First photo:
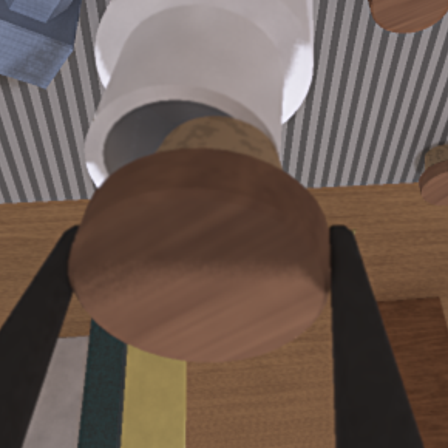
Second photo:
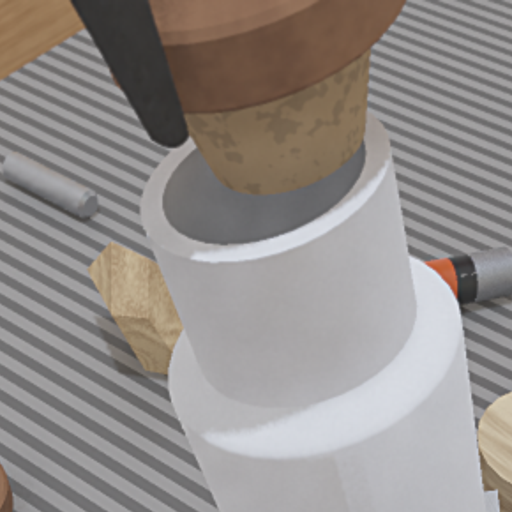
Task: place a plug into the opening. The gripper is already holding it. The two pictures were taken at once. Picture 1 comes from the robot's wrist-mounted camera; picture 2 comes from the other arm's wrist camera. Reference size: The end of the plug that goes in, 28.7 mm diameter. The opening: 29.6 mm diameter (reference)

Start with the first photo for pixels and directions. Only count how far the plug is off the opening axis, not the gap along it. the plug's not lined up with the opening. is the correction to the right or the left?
to the left

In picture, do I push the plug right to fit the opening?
No

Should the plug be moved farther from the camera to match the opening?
Yes

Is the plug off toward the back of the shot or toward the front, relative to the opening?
Toward the front

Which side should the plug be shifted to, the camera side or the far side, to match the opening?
The far side, 1.5 mm.
